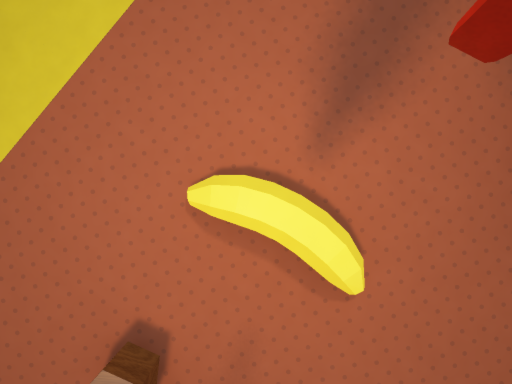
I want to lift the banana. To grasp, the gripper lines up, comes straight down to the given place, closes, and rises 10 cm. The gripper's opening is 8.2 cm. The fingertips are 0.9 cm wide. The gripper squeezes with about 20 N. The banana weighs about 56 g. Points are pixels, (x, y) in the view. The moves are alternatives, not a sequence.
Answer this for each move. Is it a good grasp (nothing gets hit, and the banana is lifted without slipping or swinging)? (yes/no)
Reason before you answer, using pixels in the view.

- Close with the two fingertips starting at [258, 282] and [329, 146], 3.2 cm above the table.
Way in: clear.
Between the pads: nothing. They close 0.5 cm short of it.
Answer: no

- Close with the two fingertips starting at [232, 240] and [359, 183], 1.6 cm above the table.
Way in: clear.
The fingers overlap it by 1.1 cm from their tips.
They meet a corner or a slope.
That's too steep for friction to hold.
Answer: no
